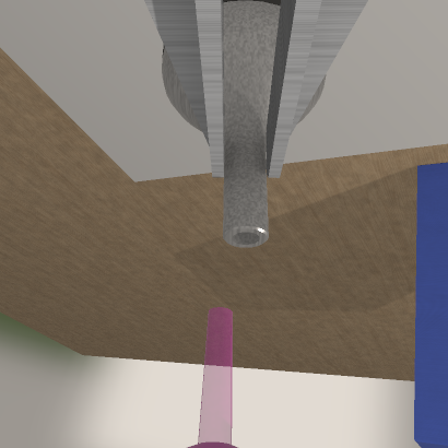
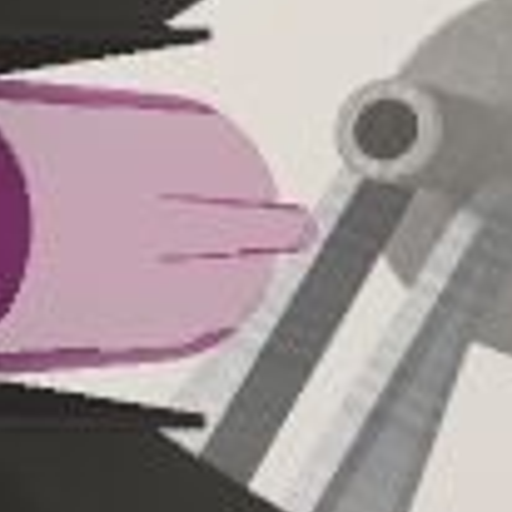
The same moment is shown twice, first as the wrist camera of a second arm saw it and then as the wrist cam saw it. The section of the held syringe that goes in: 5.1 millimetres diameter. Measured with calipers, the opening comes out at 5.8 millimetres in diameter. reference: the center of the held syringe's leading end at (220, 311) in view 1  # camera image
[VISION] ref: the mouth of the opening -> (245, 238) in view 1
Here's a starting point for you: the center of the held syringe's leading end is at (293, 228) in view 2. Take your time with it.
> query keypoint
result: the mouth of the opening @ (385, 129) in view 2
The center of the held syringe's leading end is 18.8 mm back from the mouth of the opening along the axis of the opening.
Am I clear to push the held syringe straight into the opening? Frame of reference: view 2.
No. Swing the held syringe's rear end 3° up in the image, pivoting on its tip. Move the held syringe 9.9 mm up in the image and 2.4 mm away from the camera. Then slide it straight in.
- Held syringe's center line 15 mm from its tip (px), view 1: (216, 402)
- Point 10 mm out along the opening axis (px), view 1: (246, 283)
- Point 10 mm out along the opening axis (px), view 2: (337, 118)
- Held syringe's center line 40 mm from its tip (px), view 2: (35, 227)
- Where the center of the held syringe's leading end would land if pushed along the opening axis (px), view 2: (387, 240)
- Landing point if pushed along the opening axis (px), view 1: (221, 217)
